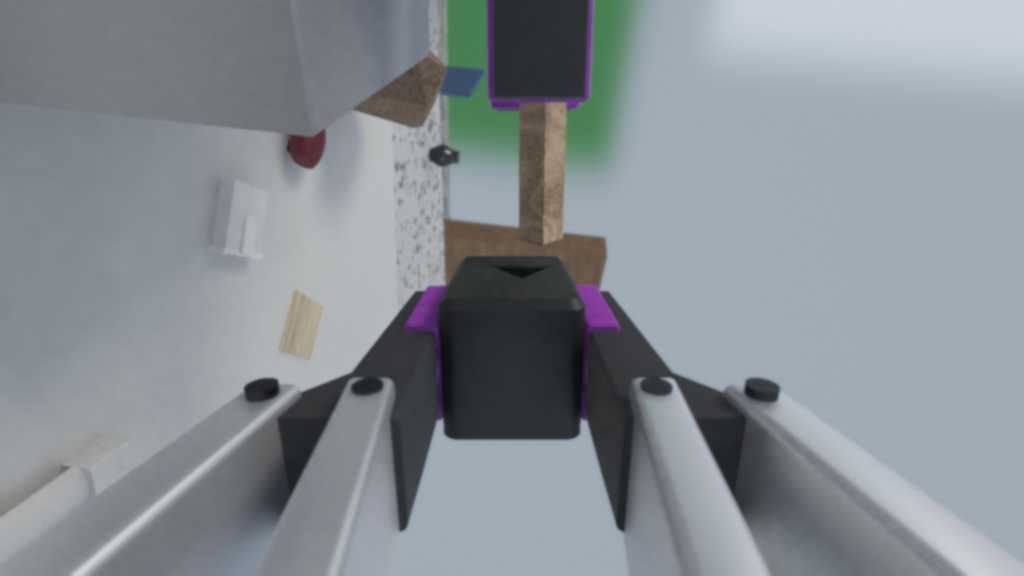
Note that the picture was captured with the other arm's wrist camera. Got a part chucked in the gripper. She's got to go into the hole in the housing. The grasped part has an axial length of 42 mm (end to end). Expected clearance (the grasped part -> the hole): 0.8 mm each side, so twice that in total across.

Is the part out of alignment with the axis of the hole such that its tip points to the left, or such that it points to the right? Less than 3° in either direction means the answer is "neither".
neither
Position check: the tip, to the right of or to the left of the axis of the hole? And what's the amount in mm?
5.1 mm right
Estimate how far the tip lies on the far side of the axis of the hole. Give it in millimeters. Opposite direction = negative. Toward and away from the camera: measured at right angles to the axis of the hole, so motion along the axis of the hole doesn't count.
8.8
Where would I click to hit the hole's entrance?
(521, 269)
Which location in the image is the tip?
(541, 242)
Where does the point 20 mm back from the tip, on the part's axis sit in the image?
(542, 163)
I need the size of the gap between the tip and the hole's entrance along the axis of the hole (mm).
5.5
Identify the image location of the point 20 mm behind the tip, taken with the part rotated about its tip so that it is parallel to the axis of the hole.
(542, 163)
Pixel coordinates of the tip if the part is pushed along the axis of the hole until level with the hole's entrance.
(541, 262)
